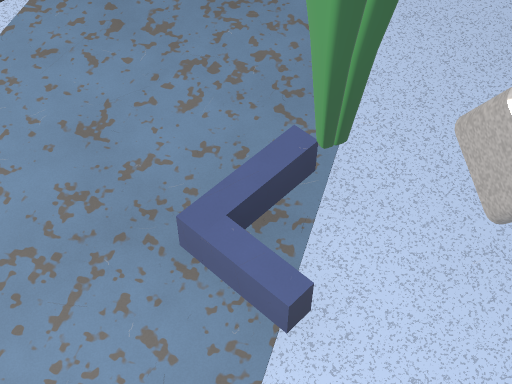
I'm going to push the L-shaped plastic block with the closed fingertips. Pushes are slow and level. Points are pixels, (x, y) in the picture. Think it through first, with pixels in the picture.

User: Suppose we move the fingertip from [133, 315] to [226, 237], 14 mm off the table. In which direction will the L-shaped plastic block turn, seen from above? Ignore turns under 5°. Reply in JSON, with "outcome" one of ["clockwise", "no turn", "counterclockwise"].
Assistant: Center of mass: [252, 222]
Looking along the push, its line passes 1 mm left of the center of mass.
That leaves almost no lever to turn it.
Answer: {"outcome": "no turn"}
